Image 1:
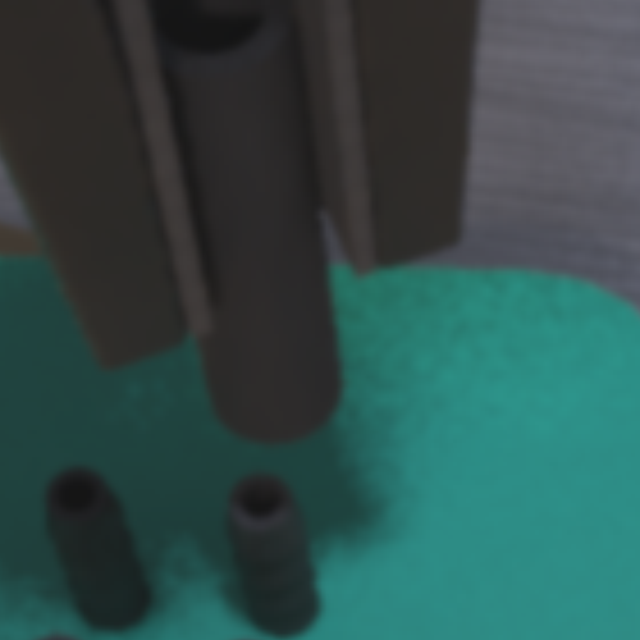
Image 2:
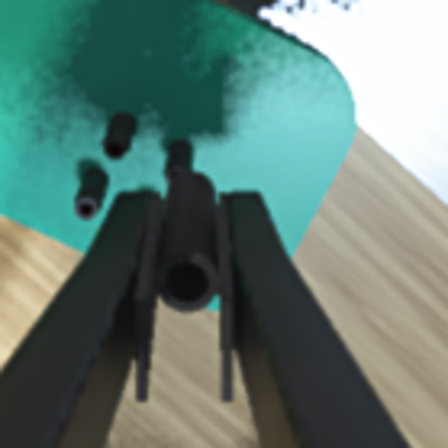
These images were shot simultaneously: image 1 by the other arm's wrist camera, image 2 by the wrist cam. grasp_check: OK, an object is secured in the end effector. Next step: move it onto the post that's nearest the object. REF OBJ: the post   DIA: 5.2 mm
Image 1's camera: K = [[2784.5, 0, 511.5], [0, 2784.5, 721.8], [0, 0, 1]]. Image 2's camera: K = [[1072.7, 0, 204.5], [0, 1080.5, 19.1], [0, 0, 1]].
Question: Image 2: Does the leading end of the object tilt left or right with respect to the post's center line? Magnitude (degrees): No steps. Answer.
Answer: 1° left
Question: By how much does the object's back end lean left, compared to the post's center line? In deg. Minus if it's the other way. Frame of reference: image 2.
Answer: -1
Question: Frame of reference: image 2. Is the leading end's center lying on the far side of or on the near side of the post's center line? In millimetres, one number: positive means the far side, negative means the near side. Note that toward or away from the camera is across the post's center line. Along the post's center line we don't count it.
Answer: -1.3
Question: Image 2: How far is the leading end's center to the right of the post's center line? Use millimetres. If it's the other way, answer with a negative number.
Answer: 2.5
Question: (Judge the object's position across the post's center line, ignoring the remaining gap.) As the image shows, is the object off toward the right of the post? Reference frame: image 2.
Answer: Yes
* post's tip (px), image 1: [260, 500]
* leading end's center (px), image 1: [276, 387]
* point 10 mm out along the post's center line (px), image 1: [242, 423]
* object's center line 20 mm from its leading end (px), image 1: [242, 193]
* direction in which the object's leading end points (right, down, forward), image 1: [0.01, 0.41, 0.91]
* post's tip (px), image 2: [177, 179]
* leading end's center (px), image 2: [190, 194]
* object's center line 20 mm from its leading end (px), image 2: [189, 239]
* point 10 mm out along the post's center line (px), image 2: [174, 198]
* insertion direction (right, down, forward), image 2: [0.02, -0.17, 0.98]
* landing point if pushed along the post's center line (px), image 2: [192, 173]
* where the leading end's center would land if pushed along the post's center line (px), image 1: [293, 472]
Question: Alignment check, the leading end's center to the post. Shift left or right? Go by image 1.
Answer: left
